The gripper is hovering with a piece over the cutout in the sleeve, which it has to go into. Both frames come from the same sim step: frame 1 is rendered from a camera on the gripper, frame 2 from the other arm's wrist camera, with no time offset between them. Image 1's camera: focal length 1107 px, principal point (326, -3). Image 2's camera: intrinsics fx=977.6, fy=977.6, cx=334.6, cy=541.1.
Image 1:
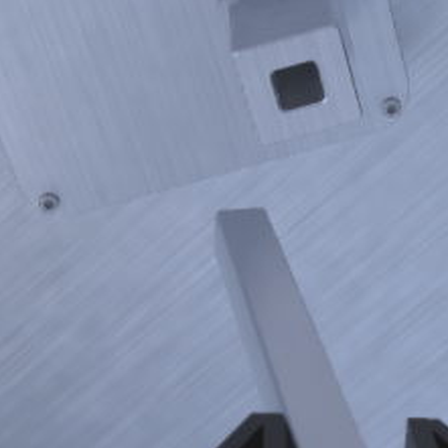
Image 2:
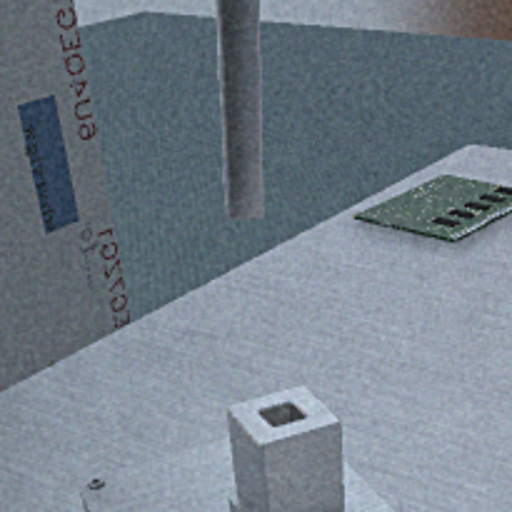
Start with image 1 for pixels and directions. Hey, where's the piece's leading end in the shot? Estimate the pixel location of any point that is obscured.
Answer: (239, 230)
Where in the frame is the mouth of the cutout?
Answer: (298, 87)
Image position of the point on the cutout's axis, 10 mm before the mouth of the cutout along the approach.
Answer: (303, 112)
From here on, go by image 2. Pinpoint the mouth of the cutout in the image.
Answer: (282, 413)
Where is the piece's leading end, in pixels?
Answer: (244, 211)
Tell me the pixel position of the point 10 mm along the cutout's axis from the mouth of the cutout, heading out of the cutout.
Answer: (279, 372)
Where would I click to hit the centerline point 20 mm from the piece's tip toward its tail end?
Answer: (241, 112)
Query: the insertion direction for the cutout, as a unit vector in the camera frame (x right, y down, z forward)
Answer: [0.04, 0.80, 0.60]
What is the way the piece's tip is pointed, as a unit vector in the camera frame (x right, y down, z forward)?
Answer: [-0.03, 0.71, 0.70]
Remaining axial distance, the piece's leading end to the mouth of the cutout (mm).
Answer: 41.2 mm
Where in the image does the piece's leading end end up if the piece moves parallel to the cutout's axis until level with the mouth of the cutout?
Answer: (261, 389)
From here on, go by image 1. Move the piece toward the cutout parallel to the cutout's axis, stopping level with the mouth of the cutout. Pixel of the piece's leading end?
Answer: (230, 103)
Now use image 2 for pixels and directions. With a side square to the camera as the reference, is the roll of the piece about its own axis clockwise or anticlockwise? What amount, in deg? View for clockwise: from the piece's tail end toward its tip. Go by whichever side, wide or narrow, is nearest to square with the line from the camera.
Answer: Can't tell exactly from this view: somewhere between 21° clockwise and 12° anticlockwise. A closer look or another angle would help.
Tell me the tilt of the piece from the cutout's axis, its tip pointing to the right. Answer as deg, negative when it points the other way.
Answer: -3
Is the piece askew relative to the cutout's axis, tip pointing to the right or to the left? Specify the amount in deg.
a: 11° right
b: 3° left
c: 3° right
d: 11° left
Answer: b
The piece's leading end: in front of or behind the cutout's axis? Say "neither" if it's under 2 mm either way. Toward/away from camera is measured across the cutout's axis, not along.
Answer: behind
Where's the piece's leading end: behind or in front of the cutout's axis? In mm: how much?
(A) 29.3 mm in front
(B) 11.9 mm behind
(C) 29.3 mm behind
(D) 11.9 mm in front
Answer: B
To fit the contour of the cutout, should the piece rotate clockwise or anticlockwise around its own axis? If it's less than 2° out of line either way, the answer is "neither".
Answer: anticlockwise
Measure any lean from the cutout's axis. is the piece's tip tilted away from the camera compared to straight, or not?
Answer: yes
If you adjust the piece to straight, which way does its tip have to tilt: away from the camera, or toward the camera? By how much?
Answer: Toward the camera, 8 degrees
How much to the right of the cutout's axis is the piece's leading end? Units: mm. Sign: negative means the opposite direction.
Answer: -4.3
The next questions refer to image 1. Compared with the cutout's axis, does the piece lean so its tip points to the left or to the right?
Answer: left
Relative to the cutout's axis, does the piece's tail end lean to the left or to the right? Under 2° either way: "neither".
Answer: right
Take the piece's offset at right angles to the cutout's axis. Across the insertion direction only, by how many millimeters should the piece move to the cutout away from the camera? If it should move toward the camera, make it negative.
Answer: -1.4 mm
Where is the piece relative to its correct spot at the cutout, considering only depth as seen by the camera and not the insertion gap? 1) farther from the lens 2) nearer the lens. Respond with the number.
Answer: 1
